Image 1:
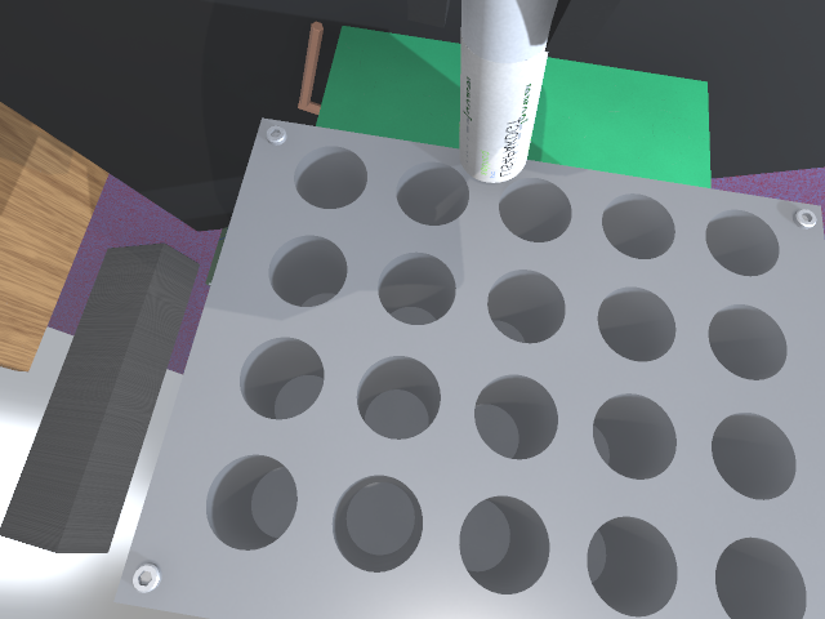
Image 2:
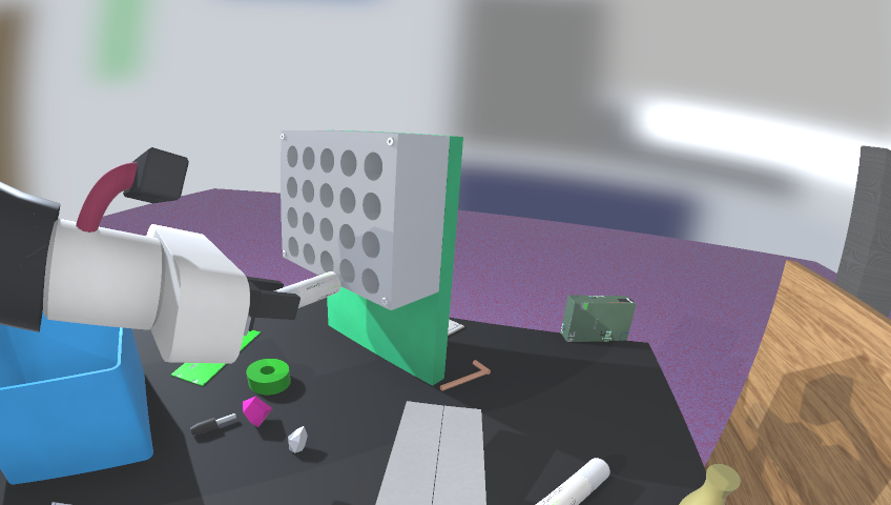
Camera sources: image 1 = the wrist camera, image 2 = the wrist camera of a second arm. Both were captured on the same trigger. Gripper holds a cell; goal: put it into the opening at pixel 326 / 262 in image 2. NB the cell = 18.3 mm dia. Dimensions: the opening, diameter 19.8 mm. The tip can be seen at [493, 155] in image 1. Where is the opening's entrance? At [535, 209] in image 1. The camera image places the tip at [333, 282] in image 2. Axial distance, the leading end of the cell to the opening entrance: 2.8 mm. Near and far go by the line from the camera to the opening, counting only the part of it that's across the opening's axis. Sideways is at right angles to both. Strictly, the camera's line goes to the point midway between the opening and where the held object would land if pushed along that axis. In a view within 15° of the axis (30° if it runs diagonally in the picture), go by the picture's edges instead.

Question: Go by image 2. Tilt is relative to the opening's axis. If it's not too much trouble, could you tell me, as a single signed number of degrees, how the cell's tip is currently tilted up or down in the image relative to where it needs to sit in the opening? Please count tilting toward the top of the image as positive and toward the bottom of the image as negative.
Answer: +3°

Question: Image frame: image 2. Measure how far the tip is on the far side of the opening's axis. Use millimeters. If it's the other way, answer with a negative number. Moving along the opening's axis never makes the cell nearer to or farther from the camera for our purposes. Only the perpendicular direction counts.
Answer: -7.0

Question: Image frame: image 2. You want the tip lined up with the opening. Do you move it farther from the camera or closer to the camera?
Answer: Farther

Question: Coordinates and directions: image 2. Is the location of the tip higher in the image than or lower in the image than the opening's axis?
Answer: Lower

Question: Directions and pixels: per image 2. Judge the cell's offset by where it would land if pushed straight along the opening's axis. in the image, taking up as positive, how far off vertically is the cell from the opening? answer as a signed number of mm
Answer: -17.3 mm

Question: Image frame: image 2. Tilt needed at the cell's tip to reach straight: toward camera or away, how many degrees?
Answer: Toward, 6°

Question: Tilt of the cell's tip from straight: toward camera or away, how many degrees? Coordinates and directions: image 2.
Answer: Away, 6°
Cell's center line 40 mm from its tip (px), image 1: [505, 33]
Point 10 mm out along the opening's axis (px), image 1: [545, 189]
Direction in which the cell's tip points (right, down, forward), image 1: [0.07, 0.36, 0.93]
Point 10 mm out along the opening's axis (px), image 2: [316, 264]
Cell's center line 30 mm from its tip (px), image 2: [305, 292]
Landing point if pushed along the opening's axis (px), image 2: [336, 281]
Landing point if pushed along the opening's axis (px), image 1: [491, 161]
